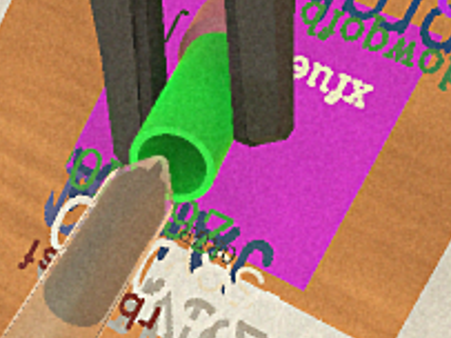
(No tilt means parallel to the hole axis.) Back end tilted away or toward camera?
toward

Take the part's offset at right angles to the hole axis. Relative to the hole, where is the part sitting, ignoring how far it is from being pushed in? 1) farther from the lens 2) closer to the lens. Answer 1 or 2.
2

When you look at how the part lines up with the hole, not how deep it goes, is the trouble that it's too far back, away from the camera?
No

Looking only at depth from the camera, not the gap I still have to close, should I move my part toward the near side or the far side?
Toward the far side.

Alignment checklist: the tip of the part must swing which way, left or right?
left

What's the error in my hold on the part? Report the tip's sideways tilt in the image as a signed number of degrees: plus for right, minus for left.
2.2°
